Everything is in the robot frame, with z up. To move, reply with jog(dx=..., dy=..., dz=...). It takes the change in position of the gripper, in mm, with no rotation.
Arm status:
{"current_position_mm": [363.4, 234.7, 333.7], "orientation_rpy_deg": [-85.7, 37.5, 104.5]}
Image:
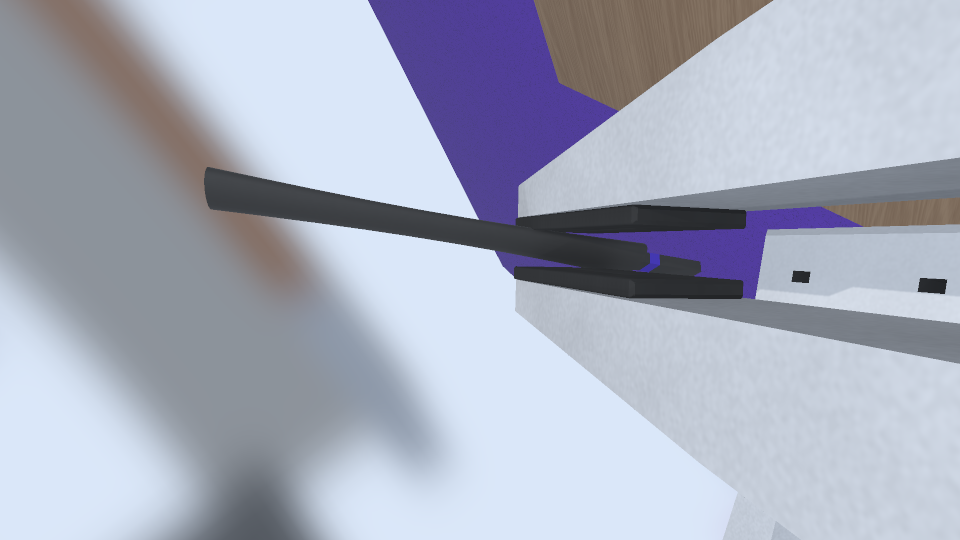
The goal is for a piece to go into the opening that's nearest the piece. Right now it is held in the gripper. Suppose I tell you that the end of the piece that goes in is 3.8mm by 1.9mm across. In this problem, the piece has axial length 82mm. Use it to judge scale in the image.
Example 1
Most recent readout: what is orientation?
[-85.7, 37.5, 104.5]
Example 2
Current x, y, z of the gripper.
[363.4, 234.7, 333.7]
